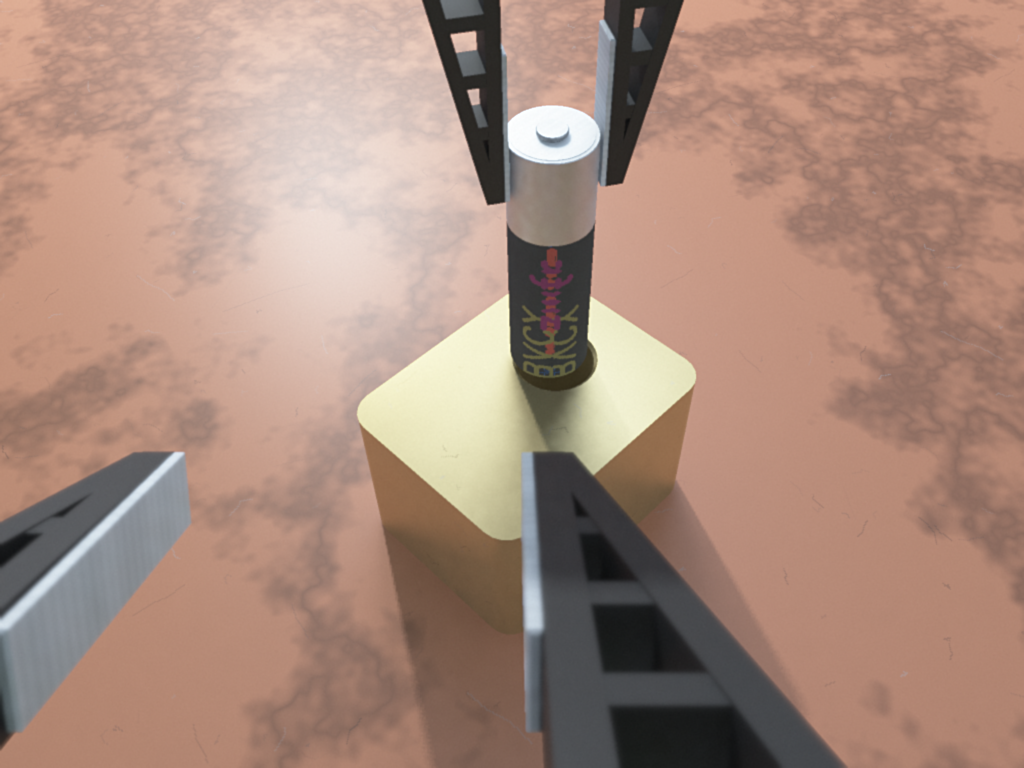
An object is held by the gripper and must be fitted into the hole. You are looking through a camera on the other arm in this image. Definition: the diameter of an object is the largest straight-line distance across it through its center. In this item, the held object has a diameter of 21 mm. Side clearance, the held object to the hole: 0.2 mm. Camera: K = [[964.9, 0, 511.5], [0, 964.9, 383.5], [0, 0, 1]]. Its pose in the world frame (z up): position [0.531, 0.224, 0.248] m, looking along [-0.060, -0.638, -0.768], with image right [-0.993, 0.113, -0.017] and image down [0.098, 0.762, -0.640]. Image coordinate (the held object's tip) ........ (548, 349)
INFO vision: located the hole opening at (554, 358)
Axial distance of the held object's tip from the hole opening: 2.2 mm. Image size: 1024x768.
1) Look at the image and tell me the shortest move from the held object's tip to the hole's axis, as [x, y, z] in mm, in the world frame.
[-1.6, 1.6, 0.0]
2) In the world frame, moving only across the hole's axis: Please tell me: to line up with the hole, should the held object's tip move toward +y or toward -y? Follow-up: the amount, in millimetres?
+y, 2 mm
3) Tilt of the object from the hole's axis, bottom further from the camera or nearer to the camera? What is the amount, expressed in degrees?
0°
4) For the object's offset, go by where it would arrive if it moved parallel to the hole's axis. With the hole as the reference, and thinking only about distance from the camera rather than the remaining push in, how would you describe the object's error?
Further from the camera than the target
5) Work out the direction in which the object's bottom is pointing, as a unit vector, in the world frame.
[0.00, 0.00, -1.00]
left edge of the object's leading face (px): (509, 348)
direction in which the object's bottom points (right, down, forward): [0.02, 0.64, 0.77]
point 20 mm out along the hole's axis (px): (556, 306)
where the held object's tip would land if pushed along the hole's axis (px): (548, 354)
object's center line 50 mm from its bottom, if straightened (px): (551, 205)
